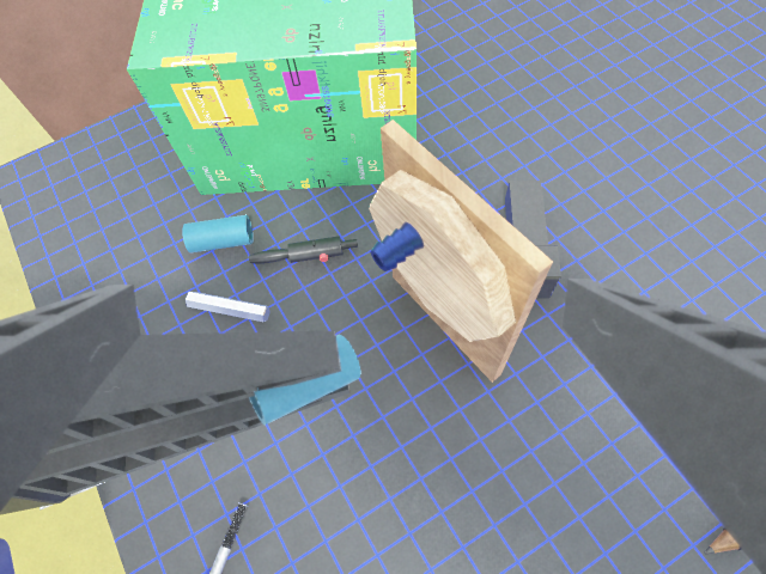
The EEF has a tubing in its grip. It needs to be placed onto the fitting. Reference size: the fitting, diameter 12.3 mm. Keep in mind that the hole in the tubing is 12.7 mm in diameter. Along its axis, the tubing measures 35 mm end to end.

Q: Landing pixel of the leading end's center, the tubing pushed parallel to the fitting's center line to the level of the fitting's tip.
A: x=415, y=304
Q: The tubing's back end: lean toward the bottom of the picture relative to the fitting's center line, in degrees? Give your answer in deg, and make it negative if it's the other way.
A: -12.4
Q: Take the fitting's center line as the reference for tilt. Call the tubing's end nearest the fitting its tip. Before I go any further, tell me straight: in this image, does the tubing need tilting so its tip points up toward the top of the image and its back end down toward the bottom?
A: Yes
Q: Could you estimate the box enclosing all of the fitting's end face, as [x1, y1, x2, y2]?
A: [370, 250, 386, 271]
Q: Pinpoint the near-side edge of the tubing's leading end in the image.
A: x=356, y=353
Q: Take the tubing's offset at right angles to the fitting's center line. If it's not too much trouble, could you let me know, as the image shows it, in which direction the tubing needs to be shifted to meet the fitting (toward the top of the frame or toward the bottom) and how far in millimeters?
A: Toward the top of the frame, 21.2 mm
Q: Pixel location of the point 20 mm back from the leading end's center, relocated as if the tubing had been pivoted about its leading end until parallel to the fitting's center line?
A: x=302, y=392
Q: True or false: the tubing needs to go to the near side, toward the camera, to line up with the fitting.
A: False
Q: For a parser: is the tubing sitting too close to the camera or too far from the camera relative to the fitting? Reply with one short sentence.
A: It is too close to the camera.
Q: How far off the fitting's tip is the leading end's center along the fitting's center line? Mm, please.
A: 31.0 mm
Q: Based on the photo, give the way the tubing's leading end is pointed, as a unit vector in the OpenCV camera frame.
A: [0.84, -0.36, 0.41]
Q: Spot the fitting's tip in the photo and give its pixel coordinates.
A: x=378, y=261
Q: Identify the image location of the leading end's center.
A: x=348, y=356
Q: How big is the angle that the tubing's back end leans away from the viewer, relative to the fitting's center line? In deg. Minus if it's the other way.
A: -11.2
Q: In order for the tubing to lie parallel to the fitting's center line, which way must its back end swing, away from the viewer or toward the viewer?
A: Away
